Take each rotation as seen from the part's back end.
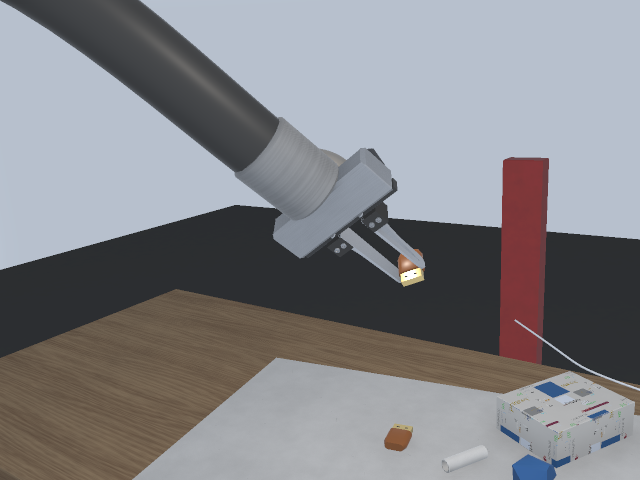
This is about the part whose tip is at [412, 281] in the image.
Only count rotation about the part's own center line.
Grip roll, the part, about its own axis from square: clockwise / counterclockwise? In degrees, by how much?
counterclockwise, 18°
